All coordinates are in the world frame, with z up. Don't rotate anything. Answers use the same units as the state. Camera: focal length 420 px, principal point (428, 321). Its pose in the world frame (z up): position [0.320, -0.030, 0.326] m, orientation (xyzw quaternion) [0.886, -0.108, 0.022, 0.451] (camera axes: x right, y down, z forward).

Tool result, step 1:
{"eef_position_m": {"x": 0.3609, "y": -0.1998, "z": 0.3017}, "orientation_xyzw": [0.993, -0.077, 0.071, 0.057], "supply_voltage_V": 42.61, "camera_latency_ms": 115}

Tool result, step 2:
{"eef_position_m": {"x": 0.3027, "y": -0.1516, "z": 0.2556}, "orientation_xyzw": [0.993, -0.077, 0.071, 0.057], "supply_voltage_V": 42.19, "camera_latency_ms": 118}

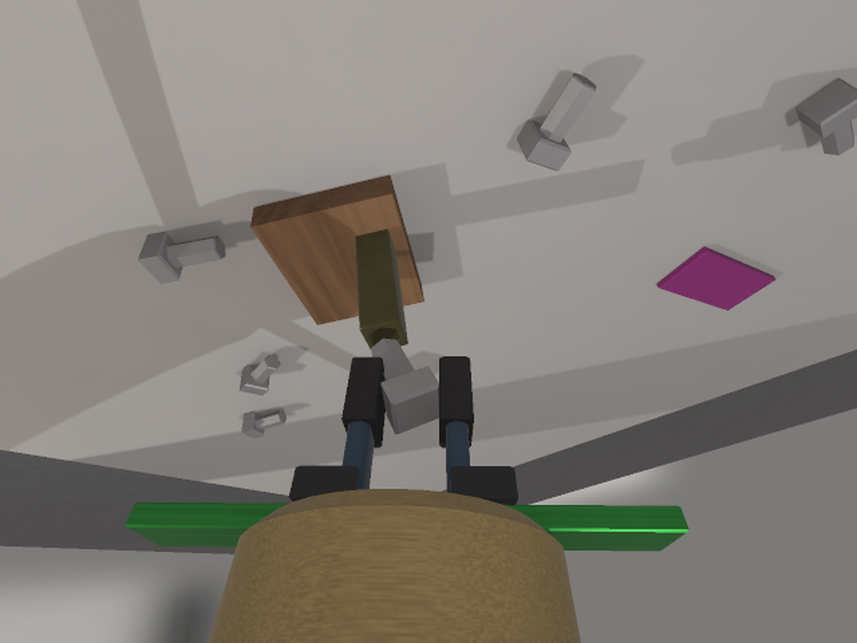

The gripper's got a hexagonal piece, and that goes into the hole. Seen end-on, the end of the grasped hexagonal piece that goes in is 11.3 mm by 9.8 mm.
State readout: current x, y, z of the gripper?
{"x": 0.3027, "y": -0.1516, "z": 0.2556}
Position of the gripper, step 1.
{"x": 0.3609, "y": -0.1998, "z": 0.3017}
